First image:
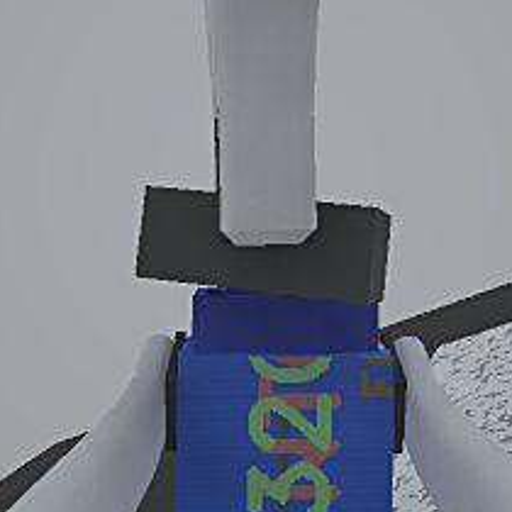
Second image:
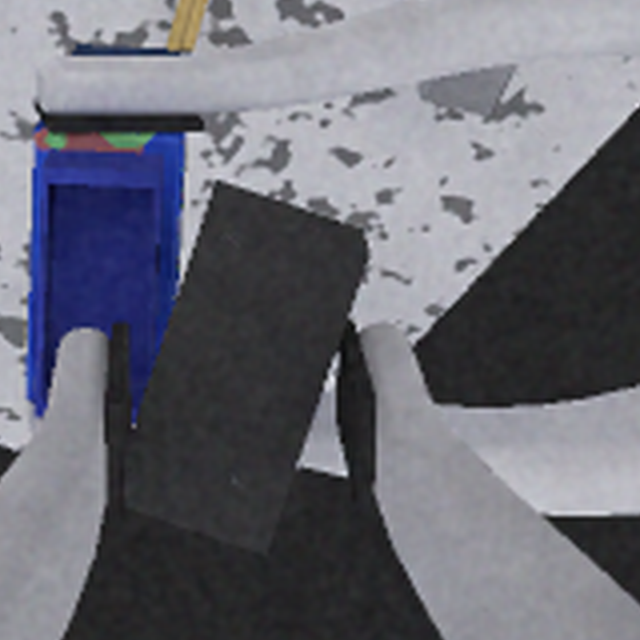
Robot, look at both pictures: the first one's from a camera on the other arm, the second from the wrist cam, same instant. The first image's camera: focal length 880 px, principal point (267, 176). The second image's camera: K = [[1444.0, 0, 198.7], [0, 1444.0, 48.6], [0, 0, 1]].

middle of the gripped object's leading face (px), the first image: (262, 289)
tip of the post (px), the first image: (284, 292)
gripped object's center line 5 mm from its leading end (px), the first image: (266, 257)
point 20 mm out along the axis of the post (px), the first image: (286, 178)
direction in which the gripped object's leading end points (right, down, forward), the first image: [-0.11, 0.99, -0.09]
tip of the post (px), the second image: (97, 297)
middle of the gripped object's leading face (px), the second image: (242, 343)
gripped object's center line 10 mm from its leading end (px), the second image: (239, 368)
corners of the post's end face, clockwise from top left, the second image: (42, 167), (162, 173), (150, 423), (33, 417)
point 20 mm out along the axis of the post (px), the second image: (82, 363)
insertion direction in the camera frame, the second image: [0.01, -0.18, 0.98]
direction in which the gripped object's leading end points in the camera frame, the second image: [0.06, -0.07, 1.00]
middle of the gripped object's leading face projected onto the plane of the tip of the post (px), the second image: (241, 336)
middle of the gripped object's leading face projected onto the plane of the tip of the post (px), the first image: (262, 304)
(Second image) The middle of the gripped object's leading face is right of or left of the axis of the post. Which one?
right
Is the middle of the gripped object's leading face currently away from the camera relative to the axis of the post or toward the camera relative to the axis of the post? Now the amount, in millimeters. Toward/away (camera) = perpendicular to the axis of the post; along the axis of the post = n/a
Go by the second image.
away, 3.5 mm
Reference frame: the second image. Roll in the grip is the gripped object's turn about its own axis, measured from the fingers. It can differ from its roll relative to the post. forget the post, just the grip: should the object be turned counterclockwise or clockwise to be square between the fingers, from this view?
counterclockwise
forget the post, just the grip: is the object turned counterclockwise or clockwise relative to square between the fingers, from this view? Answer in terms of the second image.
clockwise
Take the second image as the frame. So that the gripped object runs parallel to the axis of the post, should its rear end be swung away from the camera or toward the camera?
away
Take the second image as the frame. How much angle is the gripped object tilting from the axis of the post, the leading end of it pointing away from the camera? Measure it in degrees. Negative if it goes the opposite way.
6
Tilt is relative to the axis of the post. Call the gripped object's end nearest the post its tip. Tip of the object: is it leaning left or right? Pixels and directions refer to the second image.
Right.
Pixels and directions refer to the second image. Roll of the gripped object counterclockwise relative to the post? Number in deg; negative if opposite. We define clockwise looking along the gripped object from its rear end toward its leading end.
-15
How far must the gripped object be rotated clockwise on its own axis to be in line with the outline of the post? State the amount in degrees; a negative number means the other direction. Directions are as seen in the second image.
-15
